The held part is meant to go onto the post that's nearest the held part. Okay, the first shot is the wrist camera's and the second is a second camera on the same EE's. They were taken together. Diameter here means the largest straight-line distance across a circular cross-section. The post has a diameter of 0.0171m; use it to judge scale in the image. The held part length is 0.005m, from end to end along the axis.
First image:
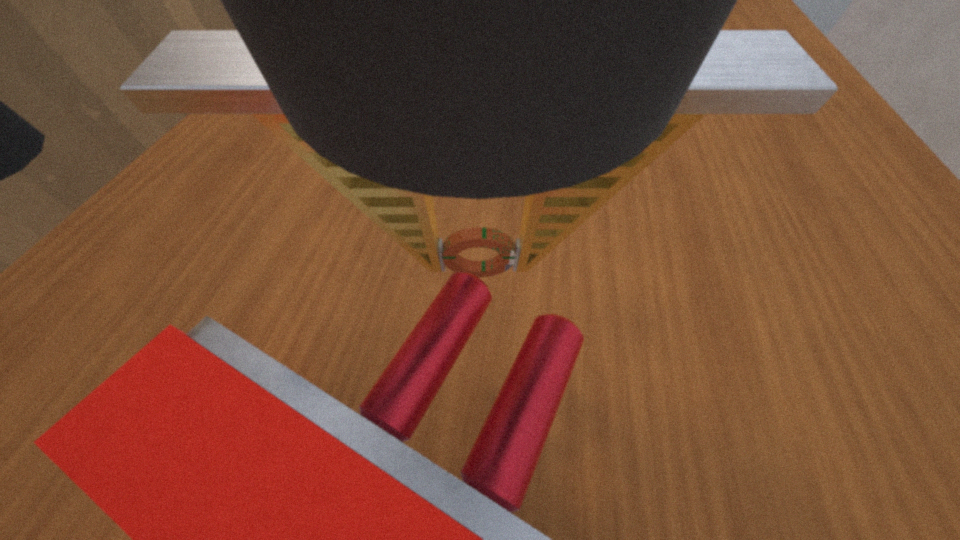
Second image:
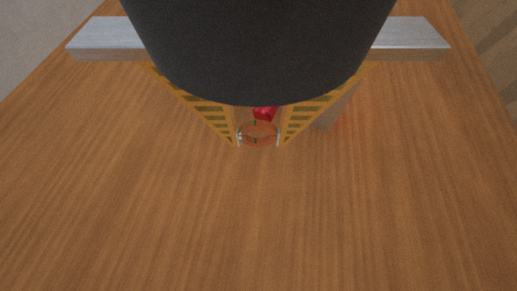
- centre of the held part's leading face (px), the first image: (478, 260)
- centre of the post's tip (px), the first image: (473, 284)
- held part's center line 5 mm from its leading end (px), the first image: (478, 249)
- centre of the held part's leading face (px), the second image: (257, 131)
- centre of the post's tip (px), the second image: (260, 117)
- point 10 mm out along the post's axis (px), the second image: (254, 127)
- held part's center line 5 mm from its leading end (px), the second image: (257, 137)
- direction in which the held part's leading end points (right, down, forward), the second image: [0.00, -0.86, 0.51]
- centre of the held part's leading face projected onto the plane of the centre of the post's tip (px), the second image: (264, 120)
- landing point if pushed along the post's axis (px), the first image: (464, 281)
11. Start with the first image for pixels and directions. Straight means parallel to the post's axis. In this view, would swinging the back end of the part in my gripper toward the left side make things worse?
Yes
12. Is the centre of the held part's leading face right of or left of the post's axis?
left
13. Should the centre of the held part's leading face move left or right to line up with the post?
right
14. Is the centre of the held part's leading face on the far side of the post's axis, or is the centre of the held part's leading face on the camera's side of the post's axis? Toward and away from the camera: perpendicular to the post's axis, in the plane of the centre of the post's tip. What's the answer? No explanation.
far side
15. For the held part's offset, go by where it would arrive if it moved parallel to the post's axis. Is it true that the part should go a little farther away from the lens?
No
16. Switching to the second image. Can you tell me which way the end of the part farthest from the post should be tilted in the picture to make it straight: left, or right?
Left
